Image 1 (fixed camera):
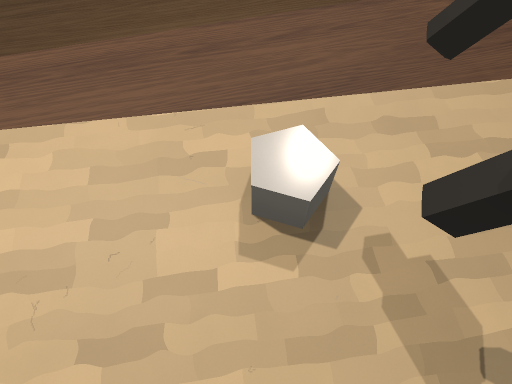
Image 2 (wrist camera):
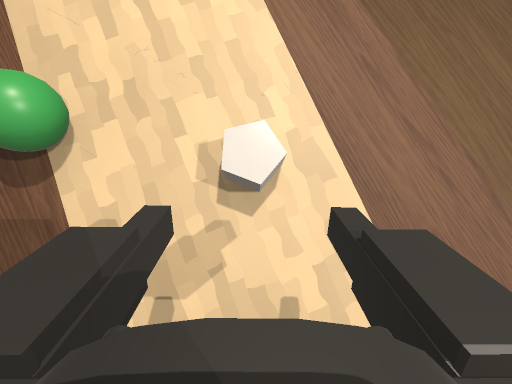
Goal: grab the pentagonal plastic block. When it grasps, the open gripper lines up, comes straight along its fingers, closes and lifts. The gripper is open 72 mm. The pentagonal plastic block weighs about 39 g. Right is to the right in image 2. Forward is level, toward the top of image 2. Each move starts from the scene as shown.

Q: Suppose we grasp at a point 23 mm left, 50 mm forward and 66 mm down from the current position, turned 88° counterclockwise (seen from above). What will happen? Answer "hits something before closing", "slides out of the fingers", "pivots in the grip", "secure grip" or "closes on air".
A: secure grip

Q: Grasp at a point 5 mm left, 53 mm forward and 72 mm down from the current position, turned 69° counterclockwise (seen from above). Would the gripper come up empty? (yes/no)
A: no

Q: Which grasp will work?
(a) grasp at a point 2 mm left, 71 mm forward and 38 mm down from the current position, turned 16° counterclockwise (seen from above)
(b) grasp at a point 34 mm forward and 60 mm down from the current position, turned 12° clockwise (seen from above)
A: (b)

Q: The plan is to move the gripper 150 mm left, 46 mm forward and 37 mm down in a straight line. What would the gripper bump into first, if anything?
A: Nothing

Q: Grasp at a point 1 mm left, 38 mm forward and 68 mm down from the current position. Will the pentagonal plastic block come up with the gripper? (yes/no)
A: yes

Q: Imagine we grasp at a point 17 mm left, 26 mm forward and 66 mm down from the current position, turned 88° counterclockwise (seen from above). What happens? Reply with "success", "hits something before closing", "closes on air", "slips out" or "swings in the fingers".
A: hits something before closing

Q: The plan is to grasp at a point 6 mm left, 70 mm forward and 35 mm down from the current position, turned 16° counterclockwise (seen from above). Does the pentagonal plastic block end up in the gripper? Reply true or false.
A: false

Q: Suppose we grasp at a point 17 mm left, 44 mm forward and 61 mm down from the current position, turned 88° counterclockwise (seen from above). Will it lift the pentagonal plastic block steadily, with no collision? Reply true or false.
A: true

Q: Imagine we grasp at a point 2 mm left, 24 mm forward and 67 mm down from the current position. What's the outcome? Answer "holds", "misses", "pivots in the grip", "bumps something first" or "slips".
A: slips

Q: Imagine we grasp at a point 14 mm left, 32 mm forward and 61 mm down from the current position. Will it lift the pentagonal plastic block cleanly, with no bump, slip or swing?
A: No

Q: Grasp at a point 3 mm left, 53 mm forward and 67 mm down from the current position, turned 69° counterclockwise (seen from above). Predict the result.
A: It's held firmly, and lifts cleanly.
